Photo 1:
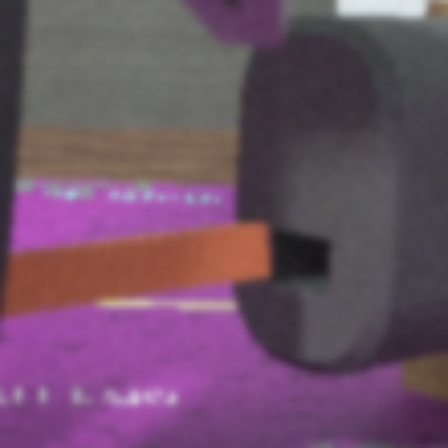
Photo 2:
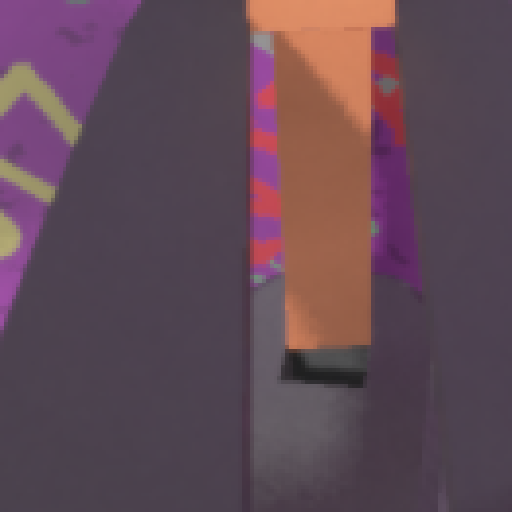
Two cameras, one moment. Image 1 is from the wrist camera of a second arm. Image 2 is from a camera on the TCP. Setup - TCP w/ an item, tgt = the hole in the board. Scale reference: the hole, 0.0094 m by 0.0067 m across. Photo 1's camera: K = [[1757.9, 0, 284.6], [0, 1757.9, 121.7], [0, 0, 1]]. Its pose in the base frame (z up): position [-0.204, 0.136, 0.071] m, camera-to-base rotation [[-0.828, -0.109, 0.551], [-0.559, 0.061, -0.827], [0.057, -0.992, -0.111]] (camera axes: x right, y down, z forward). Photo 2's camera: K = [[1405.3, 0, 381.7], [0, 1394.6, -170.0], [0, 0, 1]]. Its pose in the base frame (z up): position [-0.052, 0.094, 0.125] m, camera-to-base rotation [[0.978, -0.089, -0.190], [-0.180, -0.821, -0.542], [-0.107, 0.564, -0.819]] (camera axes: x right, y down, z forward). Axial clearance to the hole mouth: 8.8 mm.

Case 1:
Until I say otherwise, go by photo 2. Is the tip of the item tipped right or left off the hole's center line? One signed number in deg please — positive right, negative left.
-1

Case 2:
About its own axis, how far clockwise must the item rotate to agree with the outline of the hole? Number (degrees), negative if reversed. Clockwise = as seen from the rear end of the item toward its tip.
10

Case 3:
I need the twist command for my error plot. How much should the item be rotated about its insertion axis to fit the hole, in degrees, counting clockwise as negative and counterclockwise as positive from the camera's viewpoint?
-10°

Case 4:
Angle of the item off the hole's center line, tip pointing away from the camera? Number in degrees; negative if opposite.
0

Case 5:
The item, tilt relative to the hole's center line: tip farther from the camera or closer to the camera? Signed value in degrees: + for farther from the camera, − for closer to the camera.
0

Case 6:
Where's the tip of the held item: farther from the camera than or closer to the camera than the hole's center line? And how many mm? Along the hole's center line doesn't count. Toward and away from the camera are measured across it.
Closer, 2 mm

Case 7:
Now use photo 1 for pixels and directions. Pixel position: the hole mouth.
(300, 261)

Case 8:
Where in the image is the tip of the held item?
(244, 249)

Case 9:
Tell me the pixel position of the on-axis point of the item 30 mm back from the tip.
(36, 279)

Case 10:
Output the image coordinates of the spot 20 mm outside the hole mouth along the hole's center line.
(178, 279)

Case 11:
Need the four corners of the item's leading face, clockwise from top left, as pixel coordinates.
(216, 224), (268, 223), (272, 275), (220, 275)

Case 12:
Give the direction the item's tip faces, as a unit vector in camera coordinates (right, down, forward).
[0.70, -0.05, 0.71]

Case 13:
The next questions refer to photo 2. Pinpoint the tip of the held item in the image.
(328, 325)

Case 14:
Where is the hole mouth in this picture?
(326, 357)

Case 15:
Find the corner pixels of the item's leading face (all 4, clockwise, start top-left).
(287, 304), (367, 299), (371, 346), (288, 351)

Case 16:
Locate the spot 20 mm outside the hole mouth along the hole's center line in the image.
(318, 239)

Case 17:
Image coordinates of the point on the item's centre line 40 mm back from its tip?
(321, 45)

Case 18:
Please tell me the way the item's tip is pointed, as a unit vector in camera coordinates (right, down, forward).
[0.00, 0.83, 0.56]

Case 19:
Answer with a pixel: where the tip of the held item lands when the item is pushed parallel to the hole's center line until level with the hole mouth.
(331, 375)

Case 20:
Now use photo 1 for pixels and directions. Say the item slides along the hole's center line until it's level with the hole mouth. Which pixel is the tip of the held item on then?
(295, 242)

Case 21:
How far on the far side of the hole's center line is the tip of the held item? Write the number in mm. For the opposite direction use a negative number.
0
